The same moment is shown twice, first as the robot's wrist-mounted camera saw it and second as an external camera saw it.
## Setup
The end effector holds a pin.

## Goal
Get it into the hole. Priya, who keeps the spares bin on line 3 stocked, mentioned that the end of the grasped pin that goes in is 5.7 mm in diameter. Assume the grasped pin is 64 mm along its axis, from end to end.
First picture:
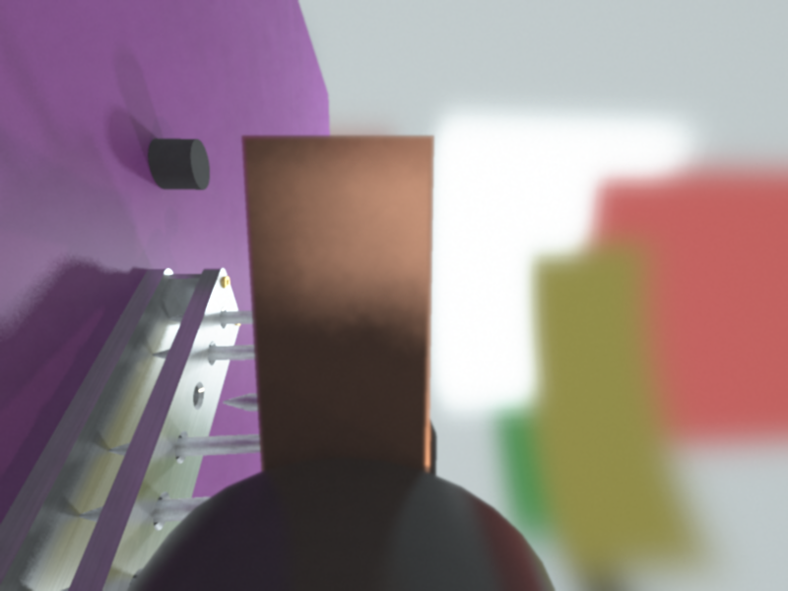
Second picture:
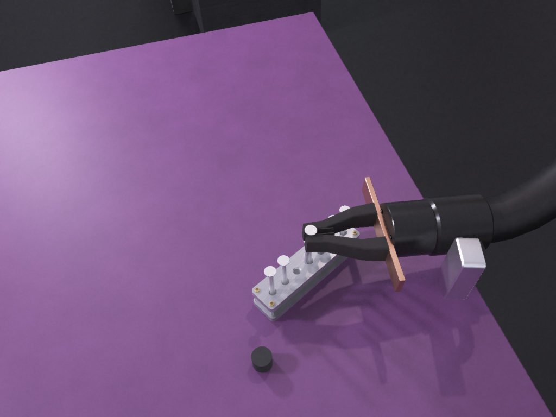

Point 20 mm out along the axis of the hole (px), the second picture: [296, 261]
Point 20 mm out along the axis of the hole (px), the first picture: [256, 393]
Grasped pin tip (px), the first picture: [223, 402]
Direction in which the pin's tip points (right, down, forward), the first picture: [-1.00, 0.00, 0.01]
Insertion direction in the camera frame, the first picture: [-1.00, 0.01, -0.09]
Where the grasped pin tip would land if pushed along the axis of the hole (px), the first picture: [188, 403]
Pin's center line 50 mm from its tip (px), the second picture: [309, 238]
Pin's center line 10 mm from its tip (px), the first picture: [253, 402]
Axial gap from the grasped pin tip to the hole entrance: 11.5 mm

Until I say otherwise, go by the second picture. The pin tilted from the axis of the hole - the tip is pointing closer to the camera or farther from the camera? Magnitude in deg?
Closer, 1°
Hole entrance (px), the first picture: [198, 395]
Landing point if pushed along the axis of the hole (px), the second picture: [304, 270]
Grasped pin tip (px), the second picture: [304, 264]
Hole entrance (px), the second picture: [297, 270]

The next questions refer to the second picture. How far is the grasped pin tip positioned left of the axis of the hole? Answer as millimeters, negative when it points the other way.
-8.8

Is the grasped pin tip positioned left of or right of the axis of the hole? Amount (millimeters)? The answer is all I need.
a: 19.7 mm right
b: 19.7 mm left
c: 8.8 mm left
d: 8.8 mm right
d

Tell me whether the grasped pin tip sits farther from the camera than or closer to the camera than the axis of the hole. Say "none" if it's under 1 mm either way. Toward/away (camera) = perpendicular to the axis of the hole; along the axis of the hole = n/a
none

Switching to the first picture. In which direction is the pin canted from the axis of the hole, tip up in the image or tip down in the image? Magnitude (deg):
Up, 2°
